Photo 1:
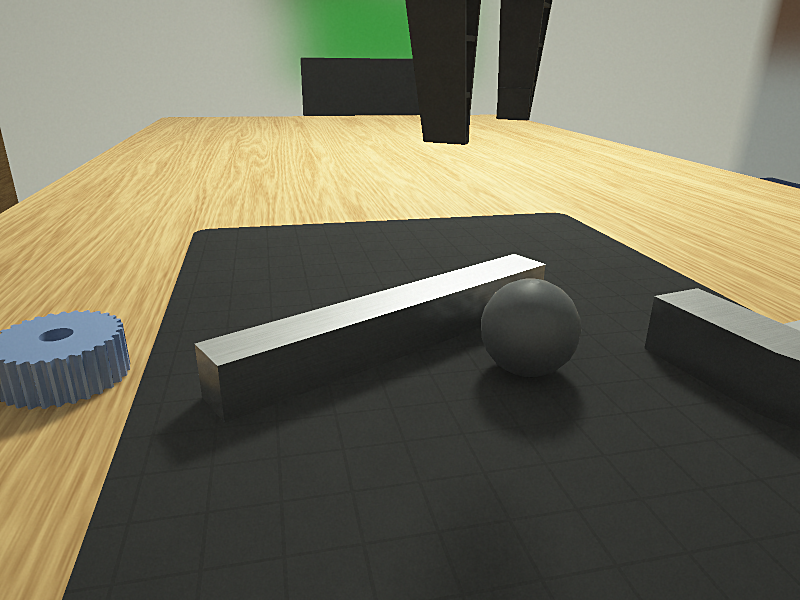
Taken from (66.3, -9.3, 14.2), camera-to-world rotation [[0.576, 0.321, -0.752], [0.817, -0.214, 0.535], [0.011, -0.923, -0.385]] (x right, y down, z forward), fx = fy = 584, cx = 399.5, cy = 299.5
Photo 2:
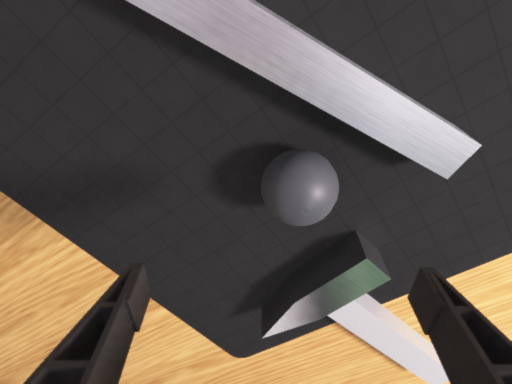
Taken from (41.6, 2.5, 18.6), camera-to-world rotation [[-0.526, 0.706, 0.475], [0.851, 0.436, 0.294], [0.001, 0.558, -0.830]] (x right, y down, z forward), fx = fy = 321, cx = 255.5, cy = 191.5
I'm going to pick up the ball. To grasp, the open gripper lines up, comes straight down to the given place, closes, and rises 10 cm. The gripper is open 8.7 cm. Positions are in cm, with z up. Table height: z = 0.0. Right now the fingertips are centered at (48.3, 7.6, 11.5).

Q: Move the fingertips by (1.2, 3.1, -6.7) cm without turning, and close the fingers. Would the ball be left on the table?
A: Yes.
